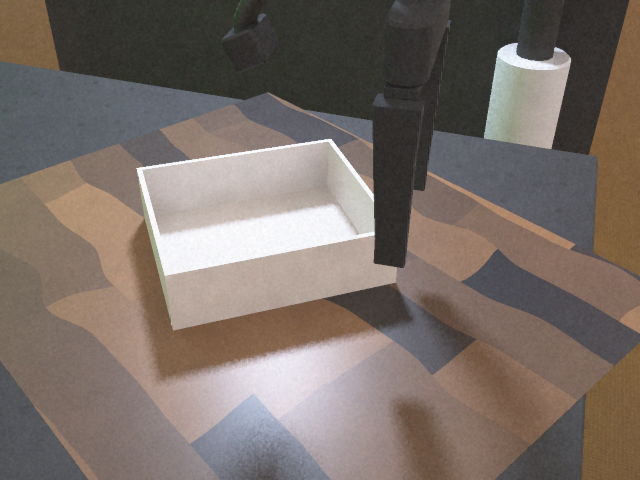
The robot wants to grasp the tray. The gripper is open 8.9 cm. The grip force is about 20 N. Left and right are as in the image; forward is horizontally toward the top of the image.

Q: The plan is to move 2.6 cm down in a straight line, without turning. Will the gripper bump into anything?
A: No.
